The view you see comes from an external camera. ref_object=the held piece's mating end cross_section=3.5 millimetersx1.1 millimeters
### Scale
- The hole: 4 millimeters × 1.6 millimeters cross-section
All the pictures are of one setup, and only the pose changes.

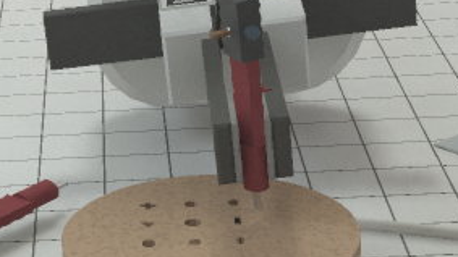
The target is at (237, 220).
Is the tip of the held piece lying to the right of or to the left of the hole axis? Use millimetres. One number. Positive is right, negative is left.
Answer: +5.3
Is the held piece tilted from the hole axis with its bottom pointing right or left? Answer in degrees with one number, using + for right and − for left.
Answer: +5
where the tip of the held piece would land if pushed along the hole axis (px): (258, 220)

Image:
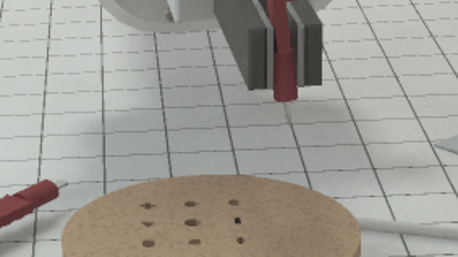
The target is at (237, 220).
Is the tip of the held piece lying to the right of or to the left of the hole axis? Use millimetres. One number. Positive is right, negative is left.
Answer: +12.9
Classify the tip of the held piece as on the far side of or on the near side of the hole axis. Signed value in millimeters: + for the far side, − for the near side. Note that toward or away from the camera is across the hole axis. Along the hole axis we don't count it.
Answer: +12.8
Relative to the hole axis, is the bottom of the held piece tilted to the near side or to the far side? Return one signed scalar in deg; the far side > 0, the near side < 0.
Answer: -7
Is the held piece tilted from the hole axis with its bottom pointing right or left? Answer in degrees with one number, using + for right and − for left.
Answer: +6
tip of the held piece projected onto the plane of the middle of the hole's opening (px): (288, 200)

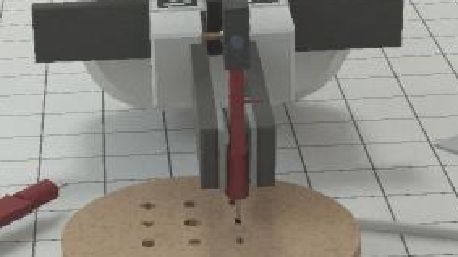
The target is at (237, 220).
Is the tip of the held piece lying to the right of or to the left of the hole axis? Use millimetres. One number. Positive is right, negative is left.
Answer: 0.0
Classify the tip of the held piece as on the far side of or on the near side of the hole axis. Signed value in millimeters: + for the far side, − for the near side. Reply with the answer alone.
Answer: 0.0
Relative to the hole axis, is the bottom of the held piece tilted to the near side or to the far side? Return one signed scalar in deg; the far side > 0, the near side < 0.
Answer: 0
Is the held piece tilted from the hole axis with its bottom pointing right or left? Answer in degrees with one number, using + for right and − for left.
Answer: 0
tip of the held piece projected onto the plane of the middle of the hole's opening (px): (237, 220)

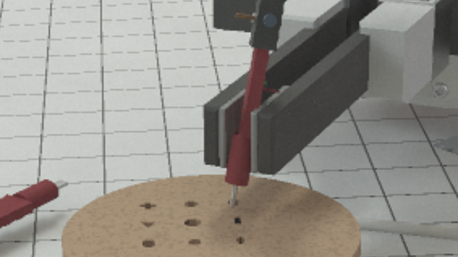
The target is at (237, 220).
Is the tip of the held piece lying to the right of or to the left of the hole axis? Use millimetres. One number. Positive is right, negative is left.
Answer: -1.5
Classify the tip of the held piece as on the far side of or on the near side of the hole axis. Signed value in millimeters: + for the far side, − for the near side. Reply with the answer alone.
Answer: +3.1
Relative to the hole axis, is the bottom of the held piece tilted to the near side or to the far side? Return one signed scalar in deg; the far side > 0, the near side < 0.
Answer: -13
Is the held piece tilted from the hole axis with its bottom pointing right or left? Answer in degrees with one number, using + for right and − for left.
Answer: -11
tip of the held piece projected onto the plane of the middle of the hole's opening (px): (231, 216)

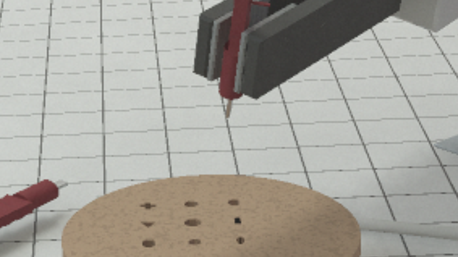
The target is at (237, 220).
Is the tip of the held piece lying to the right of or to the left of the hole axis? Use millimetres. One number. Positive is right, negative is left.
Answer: -2.1
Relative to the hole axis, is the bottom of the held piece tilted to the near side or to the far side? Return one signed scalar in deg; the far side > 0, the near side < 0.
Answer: +9
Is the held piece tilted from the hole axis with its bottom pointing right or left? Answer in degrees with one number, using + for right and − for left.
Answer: -7
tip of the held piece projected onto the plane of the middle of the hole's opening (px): (229, 221)

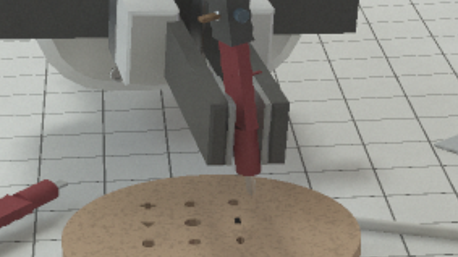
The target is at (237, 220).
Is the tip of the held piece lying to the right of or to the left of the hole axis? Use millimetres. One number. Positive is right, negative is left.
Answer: +3.5
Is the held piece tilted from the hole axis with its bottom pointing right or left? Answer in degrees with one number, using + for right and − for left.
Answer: +6
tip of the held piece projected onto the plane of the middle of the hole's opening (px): (251, 220)

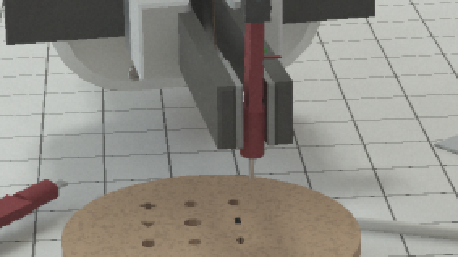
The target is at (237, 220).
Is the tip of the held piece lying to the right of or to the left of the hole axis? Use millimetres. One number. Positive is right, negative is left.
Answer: +3.5
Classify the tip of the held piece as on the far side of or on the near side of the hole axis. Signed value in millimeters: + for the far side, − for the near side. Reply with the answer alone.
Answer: -3.8
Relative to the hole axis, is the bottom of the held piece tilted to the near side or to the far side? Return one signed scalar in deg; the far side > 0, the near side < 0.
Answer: -1
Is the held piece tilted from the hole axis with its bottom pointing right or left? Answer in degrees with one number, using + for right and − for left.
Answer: -2
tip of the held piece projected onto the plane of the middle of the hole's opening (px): (251, 227)

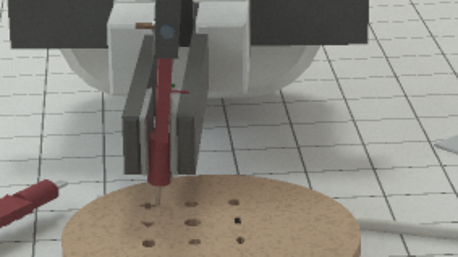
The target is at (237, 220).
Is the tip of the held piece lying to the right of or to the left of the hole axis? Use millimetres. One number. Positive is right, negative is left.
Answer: -20.5
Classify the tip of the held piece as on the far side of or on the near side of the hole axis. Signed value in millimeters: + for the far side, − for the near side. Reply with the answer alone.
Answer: +11.9
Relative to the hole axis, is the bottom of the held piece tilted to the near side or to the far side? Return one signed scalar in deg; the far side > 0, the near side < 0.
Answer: -1
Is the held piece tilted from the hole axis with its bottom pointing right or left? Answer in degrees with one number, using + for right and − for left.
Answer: -4
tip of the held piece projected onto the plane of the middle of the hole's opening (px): (157, 204)
